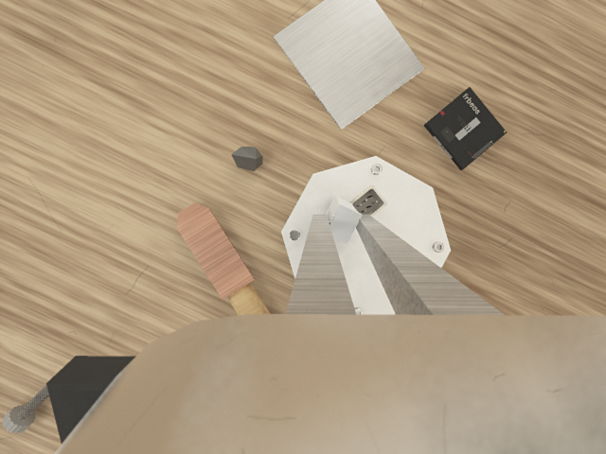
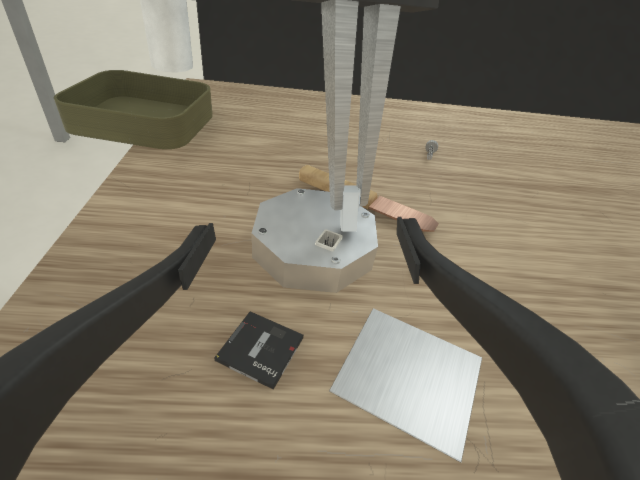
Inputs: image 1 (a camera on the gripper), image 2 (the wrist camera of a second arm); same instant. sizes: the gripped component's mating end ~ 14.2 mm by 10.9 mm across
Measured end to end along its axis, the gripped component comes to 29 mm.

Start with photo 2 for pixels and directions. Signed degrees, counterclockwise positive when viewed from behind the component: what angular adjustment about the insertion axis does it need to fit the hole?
-26
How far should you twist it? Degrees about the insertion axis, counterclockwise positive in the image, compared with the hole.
-26
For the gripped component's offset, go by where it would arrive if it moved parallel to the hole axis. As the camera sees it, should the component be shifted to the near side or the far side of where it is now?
the near side
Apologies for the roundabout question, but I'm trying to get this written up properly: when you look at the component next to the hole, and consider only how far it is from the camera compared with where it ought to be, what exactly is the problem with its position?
It's too far from the camera
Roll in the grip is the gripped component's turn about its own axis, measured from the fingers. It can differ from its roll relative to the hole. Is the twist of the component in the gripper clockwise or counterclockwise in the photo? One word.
clockwise
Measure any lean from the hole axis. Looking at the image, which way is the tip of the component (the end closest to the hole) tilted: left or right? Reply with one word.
right
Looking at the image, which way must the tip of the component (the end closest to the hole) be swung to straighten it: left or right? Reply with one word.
left
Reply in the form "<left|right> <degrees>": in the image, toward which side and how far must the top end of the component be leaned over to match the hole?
right 6
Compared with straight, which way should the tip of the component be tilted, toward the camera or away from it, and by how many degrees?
Away from the camera, 15°
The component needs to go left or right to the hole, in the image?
Left
